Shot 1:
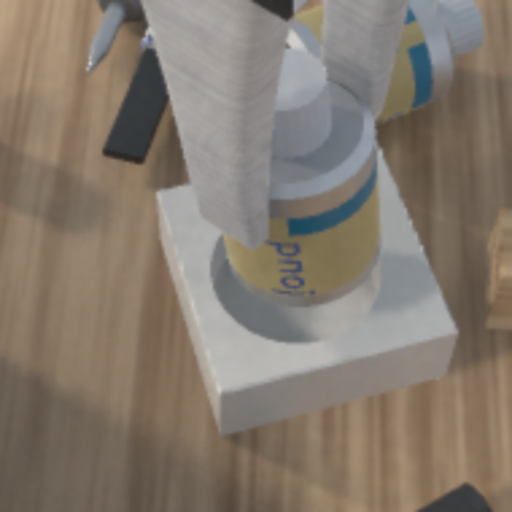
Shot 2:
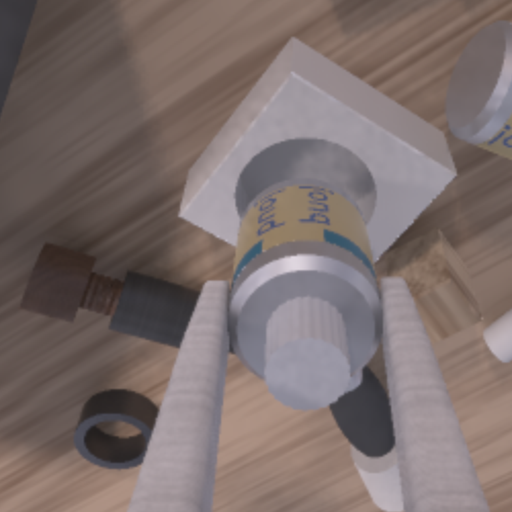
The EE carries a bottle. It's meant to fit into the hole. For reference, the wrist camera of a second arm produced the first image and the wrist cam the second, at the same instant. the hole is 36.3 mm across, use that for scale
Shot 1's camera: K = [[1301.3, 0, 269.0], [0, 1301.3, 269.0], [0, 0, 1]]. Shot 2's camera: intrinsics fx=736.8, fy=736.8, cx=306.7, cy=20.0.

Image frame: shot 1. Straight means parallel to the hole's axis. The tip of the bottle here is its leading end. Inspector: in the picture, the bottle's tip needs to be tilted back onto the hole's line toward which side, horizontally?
Left
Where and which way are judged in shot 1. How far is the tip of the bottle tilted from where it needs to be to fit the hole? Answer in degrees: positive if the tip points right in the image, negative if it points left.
+7°
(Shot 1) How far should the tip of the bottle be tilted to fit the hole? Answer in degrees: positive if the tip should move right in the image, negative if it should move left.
-7°
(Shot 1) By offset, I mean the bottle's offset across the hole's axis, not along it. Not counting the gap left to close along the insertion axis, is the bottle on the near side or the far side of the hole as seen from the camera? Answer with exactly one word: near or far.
near
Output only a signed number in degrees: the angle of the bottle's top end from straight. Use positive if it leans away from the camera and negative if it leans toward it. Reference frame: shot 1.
6
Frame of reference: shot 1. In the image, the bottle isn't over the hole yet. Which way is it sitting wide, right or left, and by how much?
Right, 1.5 mm
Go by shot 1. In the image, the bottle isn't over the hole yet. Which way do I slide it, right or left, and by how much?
Left, 1.5 mm
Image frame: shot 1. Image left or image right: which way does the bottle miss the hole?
Image right
